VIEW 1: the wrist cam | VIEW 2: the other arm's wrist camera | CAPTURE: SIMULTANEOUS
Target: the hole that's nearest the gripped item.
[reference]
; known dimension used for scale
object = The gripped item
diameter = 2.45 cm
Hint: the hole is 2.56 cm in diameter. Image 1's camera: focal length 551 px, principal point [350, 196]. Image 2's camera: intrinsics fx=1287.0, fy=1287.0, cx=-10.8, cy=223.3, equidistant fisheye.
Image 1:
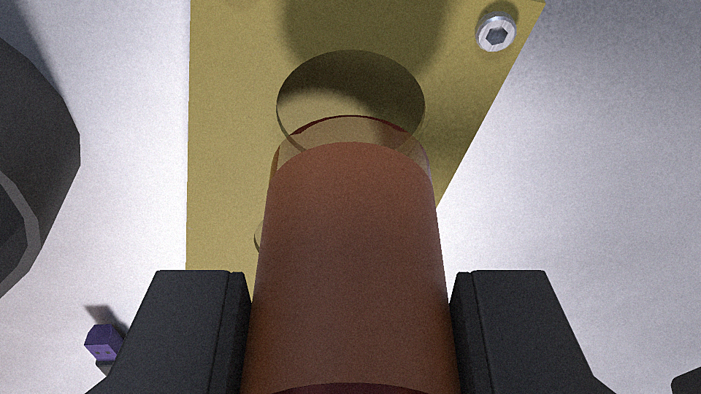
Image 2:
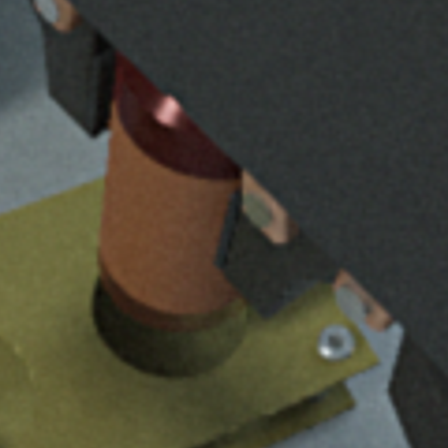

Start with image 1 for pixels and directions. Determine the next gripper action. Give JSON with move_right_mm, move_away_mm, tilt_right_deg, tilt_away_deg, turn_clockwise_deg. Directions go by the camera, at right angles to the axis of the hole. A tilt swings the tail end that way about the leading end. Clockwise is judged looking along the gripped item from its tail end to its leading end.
{"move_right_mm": 0.0, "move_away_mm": -0.4, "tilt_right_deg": 0, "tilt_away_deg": 0, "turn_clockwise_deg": 0}
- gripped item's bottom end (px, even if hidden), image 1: [350, 167]
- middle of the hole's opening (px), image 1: [350, 114]
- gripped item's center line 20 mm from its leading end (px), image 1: [350, 273]
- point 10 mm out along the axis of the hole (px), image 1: [350, 154]
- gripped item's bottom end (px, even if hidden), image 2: [177, 267]
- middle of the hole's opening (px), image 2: [171, 306]
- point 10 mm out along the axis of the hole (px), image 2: [178, 274]
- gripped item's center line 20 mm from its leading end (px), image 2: [193, 192]
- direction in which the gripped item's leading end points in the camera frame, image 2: [0.01, 0.55, 0.84]
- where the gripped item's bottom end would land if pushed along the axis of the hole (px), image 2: [168, 307]
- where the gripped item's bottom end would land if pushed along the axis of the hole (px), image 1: [350, 116]
